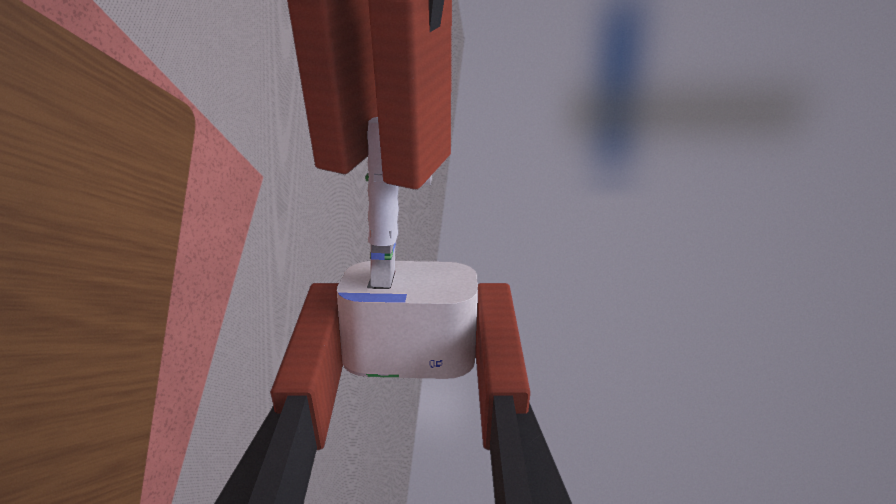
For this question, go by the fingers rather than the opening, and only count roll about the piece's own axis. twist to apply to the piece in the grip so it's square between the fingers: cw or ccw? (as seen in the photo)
cw
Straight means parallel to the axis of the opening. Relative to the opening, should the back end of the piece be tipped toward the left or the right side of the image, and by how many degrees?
Toward the left side, 2 degrees
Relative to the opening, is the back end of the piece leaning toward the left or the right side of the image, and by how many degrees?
Toward the right side, 2 degrees
